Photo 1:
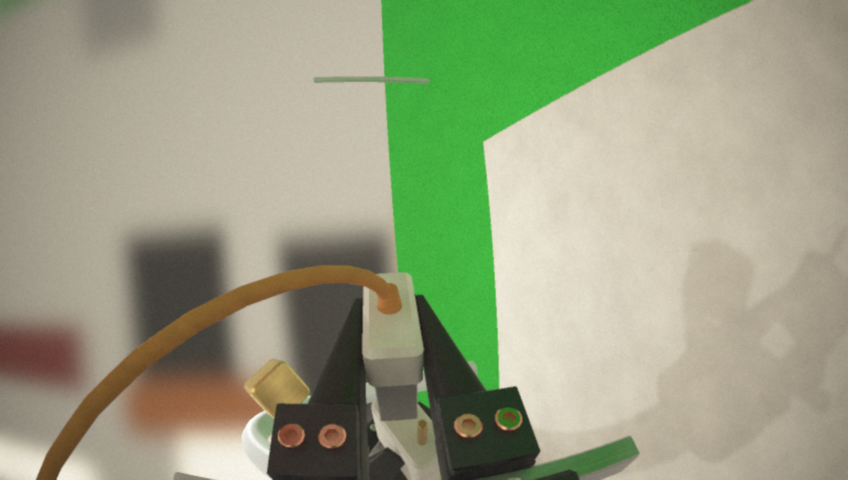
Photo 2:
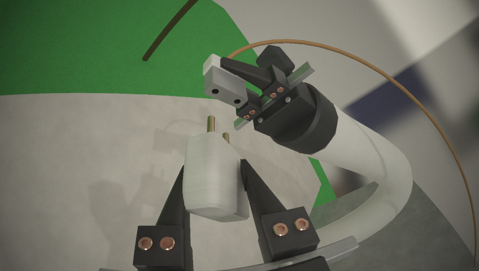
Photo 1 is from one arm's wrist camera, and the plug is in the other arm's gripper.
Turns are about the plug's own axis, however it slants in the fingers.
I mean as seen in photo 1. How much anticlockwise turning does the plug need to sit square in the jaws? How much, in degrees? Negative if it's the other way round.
27.1

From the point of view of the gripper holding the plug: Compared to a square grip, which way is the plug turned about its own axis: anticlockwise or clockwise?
anticlockwise

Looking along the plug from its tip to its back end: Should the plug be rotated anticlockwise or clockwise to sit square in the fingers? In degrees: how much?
anticlockwise, 27.1°

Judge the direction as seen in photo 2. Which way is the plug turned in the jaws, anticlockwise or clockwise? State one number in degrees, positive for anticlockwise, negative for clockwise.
27.1
